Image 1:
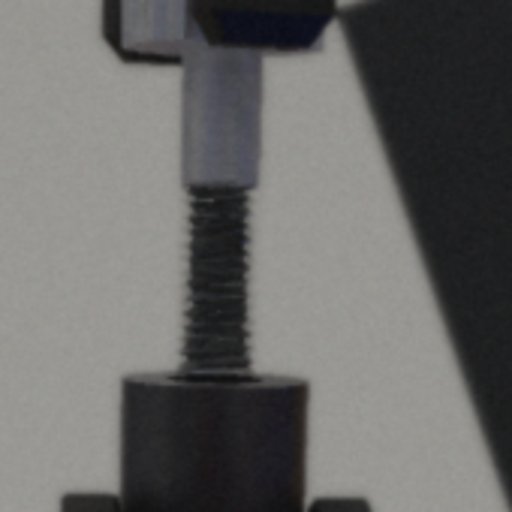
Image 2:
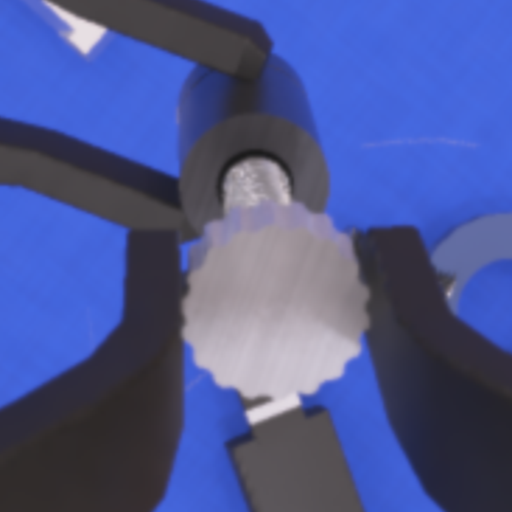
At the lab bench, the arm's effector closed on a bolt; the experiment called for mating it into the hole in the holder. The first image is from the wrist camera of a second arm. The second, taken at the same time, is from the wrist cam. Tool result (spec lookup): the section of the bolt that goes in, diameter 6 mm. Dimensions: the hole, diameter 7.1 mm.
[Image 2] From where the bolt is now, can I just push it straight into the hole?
Yes. It's lined up and straight, so guide it straight in.
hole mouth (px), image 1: [215, 378]
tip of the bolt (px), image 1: [215, 372]
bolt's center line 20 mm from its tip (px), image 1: [222, 91]
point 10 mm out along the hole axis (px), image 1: [218, 239]
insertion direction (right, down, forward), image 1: [-0.02, 0.99, 0.14]
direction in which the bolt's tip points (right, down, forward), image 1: [-0.02, 0.99, 0.14]
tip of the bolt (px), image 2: [255, 188]
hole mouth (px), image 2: [255, 186]
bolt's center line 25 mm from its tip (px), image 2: [272, 296]
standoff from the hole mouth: 0 mm
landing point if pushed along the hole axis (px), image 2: [255, 186]
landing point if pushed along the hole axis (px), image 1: [215, 378]
